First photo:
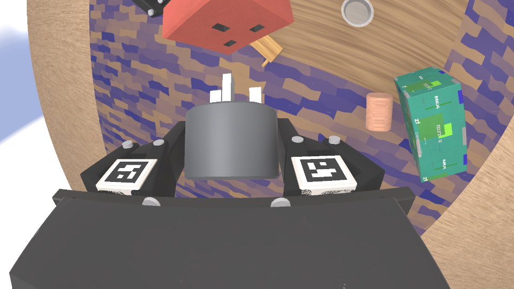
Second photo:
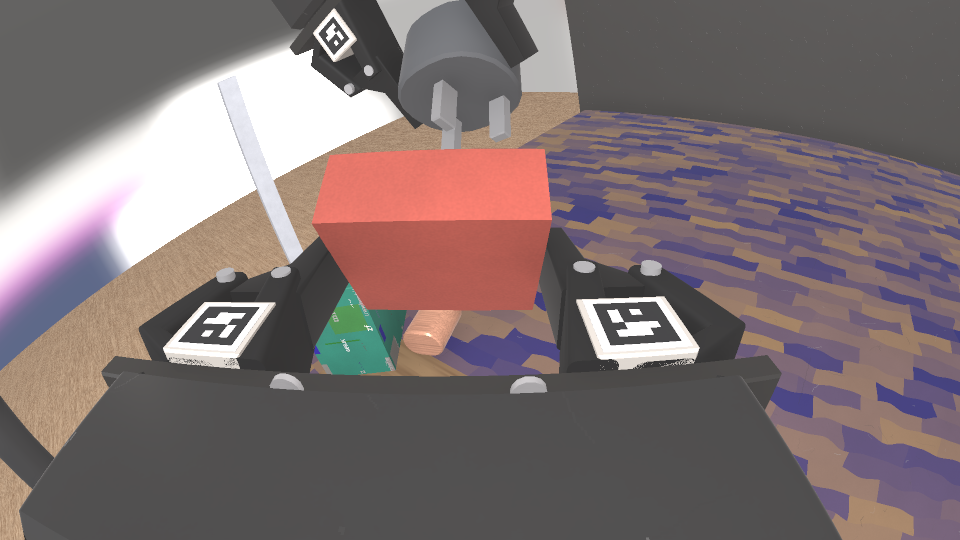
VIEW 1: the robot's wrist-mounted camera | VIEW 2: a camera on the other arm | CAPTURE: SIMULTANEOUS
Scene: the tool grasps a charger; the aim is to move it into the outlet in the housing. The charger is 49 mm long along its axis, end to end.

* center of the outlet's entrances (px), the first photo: [231, 31]
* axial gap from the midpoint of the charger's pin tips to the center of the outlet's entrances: 30.8 mm
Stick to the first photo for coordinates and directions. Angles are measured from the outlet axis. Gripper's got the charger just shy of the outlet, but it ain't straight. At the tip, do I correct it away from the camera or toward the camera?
Toward
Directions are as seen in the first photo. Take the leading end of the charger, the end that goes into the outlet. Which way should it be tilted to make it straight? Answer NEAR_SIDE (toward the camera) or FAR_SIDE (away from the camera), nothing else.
NEAR_SIDE
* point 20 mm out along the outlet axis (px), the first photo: [234, 63]
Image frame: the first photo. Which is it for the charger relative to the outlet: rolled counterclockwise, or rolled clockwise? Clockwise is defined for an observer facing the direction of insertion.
clockwise
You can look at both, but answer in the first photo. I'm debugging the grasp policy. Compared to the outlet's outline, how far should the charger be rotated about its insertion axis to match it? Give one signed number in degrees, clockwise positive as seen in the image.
-35°
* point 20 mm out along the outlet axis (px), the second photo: [452, 162]
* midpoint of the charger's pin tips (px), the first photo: [232, 82]
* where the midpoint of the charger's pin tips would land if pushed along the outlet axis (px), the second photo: [453, 208]
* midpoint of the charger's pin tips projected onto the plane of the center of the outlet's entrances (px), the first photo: [227, 31]
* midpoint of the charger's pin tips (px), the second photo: [457, 135]
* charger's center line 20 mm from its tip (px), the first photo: [231, 119]
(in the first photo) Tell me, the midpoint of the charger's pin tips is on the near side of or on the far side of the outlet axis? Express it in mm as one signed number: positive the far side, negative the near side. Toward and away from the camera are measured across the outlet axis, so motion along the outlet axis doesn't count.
-0.3
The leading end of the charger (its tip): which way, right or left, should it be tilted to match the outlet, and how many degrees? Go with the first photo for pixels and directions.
Left, 6°
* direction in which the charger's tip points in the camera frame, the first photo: [-0.02, -0.99, 0.16]
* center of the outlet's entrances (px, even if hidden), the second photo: [449, 212]
